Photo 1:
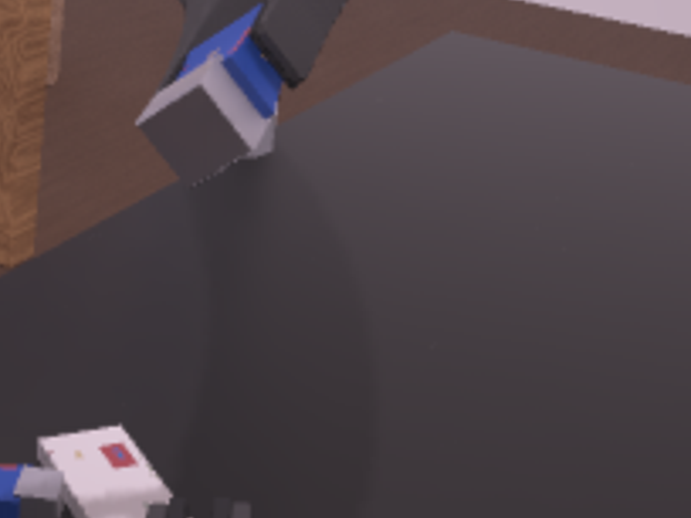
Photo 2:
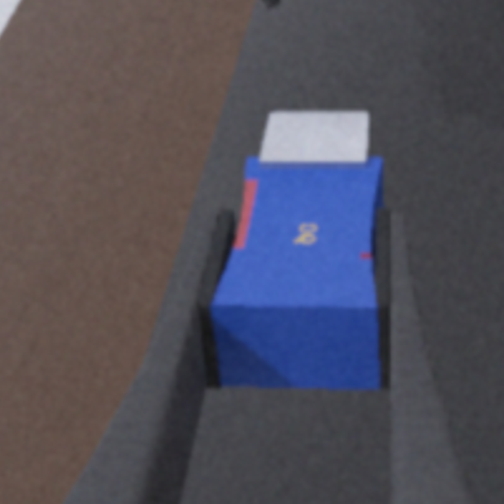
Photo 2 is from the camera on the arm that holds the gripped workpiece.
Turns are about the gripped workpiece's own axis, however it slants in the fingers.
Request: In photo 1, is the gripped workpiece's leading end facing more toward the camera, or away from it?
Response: toward
